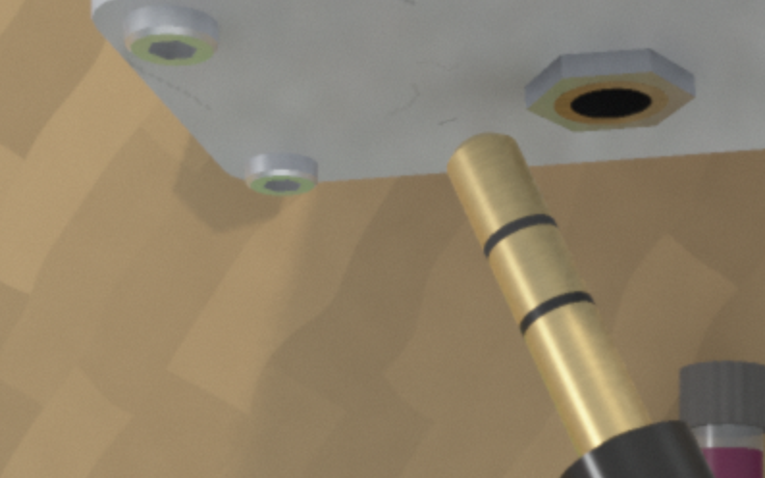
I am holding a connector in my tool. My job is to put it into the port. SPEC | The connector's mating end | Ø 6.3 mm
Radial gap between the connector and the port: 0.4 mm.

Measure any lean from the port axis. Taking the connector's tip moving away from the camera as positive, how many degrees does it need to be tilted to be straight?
-10°

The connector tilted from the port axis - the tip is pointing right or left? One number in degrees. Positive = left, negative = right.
20

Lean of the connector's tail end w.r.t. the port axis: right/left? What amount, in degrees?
20° right

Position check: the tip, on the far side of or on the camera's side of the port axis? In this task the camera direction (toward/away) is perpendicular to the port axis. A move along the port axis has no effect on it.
Camera's side

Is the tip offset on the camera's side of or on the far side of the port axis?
Camera's side
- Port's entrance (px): [611, 103]
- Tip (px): [477, 148]
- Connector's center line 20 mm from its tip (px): [573, 349]
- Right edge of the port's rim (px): [652, 101]
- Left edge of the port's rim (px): [569, 105]
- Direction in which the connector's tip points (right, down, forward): [-0.43, -0.85, 0.30]
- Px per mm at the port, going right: 11.6
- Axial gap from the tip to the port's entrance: 4.1 mm
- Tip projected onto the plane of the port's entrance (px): [475, 102]
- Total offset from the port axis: 11.6 mm
